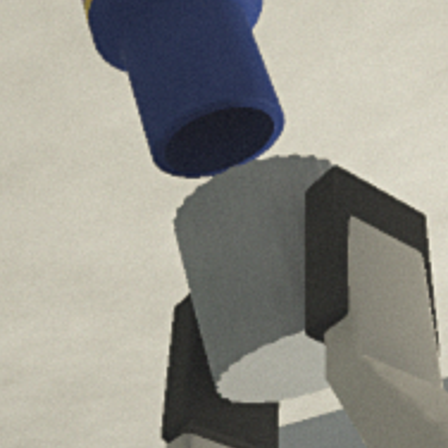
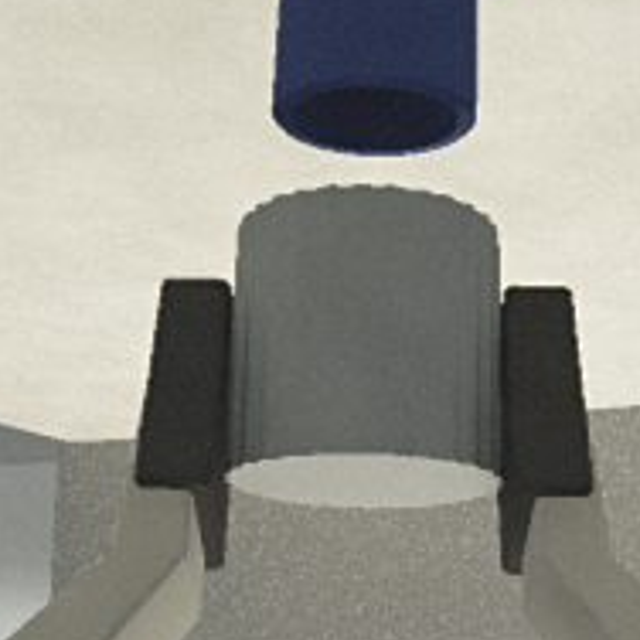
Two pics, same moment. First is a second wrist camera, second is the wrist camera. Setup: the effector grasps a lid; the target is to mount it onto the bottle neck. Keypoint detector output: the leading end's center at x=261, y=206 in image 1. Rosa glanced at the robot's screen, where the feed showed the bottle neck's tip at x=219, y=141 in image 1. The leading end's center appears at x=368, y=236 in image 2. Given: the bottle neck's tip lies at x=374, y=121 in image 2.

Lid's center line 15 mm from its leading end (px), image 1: x=291, y=301
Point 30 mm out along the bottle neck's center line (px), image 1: x=287, y=332
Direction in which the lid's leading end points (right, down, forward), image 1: [-0.31, -0.82, 0.48]
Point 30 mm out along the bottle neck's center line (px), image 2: x=365, y=429
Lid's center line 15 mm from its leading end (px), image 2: x=365, y=386
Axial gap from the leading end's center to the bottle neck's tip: 10.5 mm
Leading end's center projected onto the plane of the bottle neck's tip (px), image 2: x=371, y=135
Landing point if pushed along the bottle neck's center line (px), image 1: x=239, y=145

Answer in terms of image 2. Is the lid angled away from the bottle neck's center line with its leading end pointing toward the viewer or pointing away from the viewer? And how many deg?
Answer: 4° away

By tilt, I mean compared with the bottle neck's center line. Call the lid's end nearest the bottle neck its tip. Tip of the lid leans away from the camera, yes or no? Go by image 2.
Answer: Yes

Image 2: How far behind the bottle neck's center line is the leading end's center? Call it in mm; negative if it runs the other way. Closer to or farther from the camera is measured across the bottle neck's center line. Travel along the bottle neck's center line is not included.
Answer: +3.8
